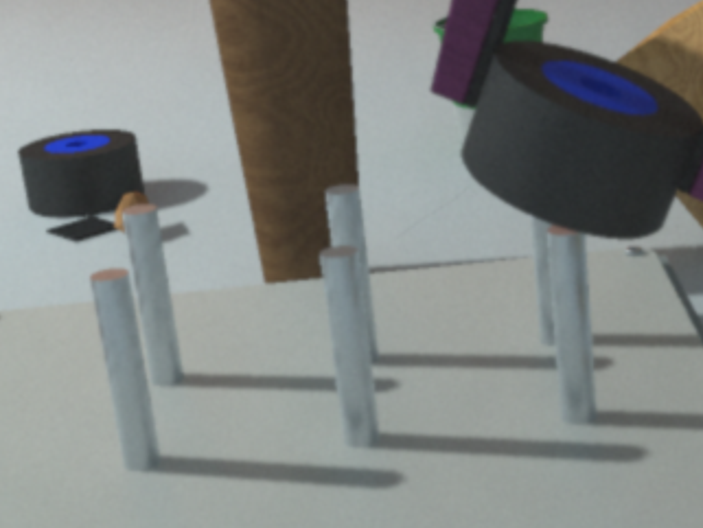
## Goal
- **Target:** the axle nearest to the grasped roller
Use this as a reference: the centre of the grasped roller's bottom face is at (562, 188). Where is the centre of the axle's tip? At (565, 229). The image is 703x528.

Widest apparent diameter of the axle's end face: 38 px
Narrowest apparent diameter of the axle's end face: 11 px
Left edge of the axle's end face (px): (546, 230)
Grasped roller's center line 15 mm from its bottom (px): (589, 114)
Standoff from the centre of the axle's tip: 8 mm
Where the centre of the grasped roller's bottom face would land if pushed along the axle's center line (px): (564, 229)
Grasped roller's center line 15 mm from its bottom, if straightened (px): (556, 108)
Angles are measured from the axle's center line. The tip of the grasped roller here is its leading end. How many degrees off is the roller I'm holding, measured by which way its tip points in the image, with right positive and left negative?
-23°
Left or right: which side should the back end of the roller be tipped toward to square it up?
Left
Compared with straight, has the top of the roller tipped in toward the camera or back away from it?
It has tipped 5 degrees in toward the camera.
